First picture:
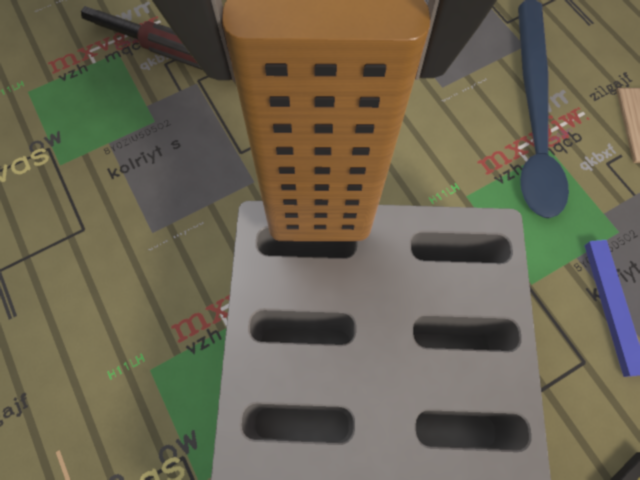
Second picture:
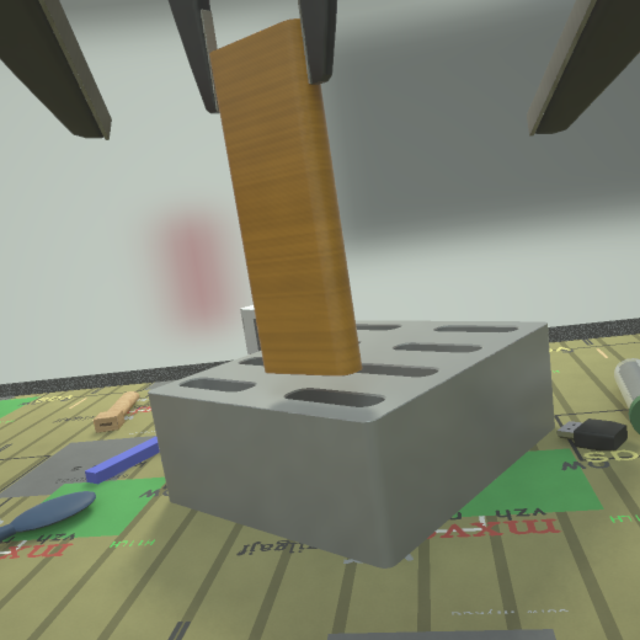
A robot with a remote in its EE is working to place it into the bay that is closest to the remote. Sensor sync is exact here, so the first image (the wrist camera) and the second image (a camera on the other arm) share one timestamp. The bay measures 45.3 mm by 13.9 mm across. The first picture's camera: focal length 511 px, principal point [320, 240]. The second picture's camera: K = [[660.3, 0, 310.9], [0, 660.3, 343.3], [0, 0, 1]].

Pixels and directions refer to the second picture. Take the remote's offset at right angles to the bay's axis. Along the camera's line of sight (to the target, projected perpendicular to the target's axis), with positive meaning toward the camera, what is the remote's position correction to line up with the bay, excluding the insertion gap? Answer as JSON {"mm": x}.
{"mm": 2}
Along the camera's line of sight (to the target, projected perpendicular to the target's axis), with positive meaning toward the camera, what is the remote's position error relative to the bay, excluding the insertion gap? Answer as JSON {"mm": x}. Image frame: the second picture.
{"mm": -2}
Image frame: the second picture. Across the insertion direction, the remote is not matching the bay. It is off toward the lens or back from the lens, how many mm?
Back from the lens, 2 mm.
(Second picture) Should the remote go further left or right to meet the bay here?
right
